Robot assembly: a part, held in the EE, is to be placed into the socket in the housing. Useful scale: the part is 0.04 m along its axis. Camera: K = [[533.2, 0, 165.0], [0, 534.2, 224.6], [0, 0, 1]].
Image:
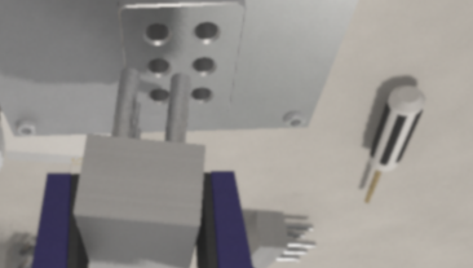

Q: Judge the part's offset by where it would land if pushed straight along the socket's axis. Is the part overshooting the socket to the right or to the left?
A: left

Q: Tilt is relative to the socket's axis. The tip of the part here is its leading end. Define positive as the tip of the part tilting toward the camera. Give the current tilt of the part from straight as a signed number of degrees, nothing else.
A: 2

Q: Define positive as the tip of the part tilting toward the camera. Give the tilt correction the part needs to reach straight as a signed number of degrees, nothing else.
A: -2

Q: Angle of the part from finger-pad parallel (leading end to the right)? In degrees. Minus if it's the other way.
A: 7

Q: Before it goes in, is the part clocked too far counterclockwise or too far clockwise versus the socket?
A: clockwise

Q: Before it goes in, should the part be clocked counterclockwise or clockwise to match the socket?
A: counterclockwise

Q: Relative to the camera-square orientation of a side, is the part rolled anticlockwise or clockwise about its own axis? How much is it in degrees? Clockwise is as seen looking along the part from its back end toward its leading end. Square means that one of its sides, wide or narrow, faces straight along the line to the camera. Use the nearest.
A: 3 degrees anticlockwise

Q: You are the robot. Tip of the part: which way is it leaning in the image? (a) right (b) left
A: a

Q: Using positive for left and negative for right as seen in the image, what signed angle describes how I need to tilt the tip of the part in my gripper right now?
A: 7°
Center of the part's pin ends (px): (155, 106)
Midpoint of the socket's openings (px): (180, 67)
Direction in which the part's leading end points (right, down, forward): [0.09, -0.92, 0.38]
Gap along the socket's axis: 12.5 mm
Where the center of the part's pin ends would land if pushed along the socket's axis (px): (153, 68)
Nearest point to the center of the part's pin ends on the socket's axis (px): (183, 105)
